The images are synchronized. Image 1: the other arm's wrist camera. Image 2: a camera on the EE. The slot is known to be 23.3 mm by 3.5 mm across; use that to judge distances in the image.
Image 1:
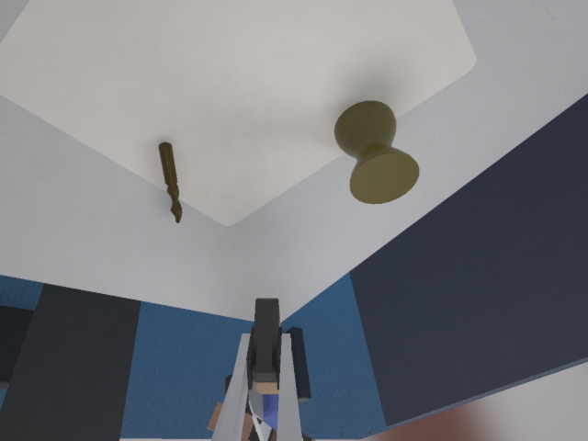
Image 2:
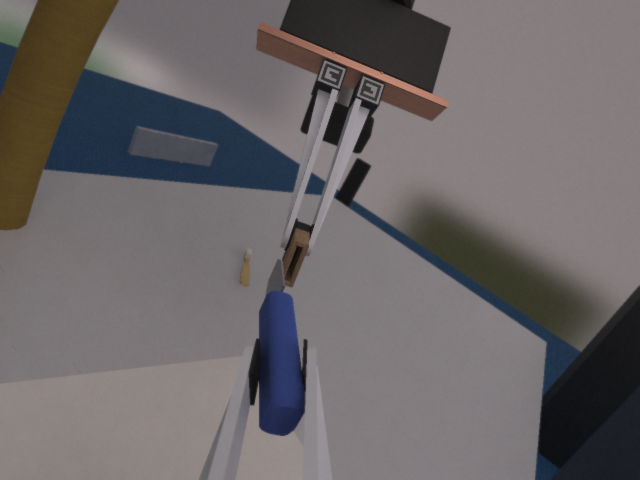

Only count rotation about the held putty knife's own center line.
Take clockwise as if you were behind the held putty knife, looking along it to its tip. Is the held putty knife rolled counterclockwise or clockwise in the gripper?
Clockwise
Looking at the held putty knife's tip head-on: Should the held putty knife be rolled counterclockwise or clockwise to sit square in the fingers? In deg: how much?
Clockwise, 22.4 deg
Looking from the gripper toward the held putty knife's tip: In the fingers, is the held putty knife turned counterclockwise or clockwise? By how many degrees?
Clockwise, 22.4 deg
